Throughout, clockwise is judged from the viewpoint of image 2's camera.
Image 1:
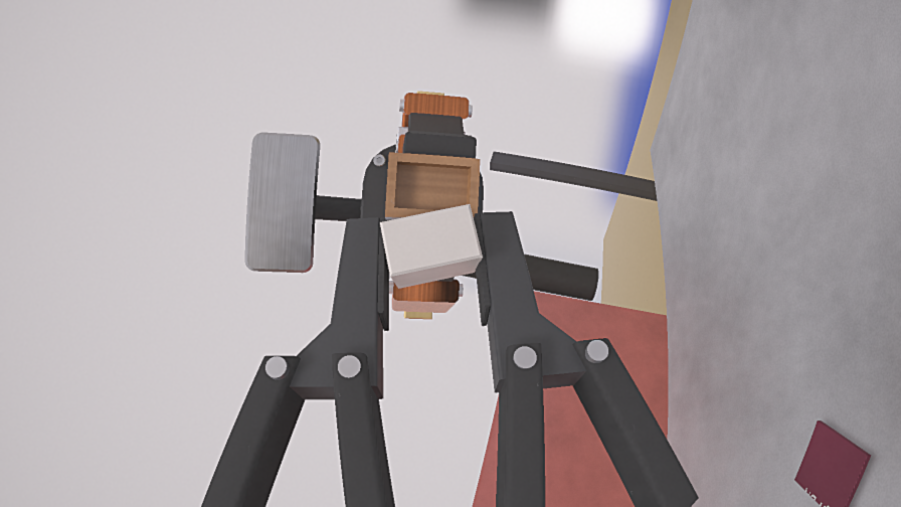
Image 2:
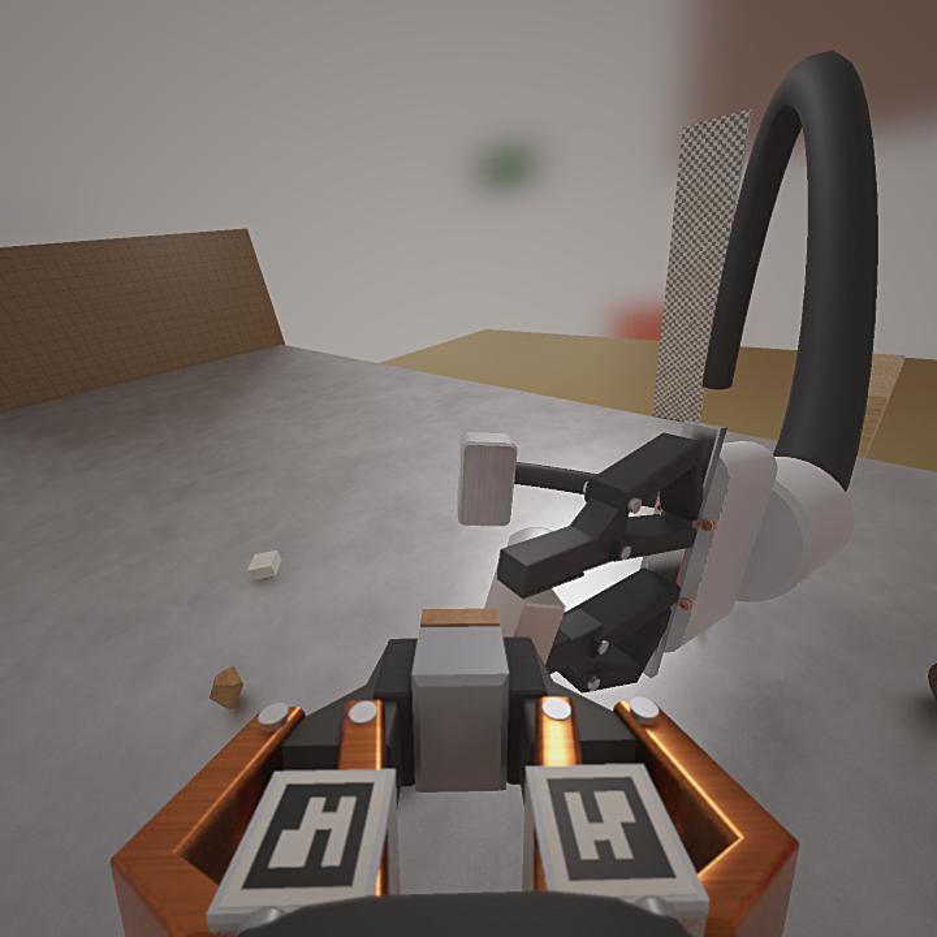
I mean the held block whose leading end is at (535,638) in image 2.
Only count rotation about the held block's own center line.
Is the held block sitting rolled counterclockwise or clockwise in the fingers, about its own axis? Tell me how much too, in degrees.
9° clockwise
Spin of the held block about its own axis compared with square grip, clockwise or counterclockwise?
clockwise
